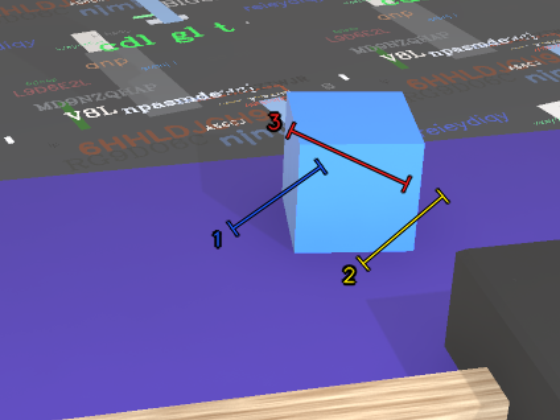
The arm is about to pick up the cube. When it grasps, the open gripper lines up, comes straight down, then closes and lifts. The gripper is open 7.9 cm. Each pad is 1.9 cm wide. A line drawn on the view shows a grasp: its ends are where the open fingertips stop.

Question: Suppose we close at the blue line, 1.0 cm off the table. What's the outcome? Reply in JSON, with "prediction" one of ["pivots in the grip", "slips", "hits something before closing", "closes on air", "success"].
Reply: {"prediction": "slips"}
